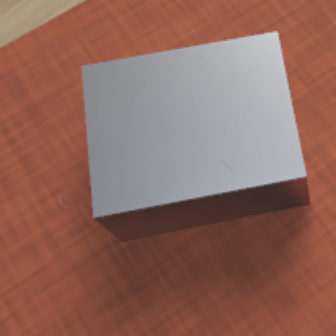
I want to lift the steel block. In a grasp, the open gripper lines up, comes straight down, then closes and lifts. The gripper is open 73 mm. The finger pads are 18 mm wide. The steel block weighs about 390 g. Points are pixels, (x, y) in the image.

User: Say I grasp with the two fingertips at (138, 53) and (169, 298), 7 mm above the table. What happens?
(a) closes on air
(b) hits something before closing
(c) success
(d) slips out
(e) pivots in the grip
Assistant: c
